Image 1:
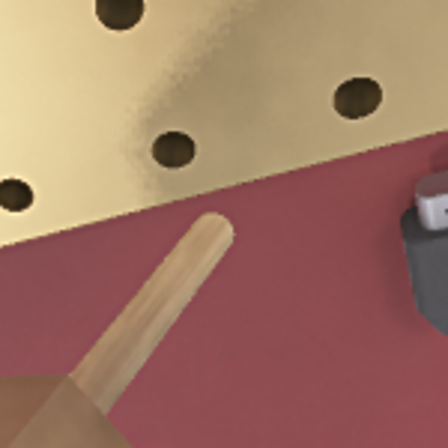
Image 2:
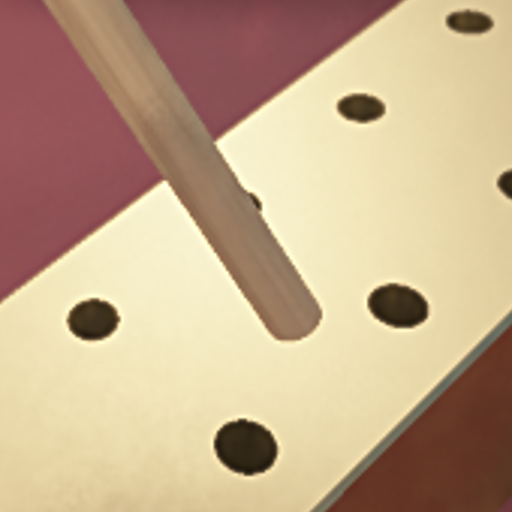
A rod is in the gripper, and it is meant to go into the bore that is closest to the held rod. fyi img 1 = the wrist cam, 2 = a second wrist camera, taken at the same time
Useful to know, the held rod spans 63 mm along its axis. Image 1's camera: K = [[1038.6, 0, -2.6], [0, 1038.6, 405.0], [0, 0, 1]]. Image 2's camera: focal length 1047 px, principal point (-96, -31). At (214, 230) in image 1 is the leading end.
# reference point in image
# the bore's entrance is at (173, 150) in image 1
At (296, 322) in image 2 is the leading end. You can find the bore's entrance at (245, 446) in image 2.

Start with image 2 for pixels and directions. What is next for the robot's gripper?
Swing the rod's rear end 22.2° right and 3.1° to the near side, pivoting on its leading end. Shift the rod 5.0 mm left and 1.8 mm to the near side. Then push it straight in.
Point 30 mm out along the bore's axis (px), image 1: (162, 317)
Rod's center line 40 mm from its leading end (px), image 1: (69, 418)
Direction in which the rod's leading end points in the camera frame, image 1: [0.46, -0.53, 0.71]
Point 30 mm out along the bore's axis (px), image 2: (220, 203)
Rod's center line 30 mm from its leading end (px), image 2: (116, 49)
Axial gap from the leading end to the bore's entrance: 14.6 mm
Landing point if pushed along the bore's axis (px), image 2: (302, 431)
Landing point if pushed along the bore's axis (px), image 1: (216, 155)
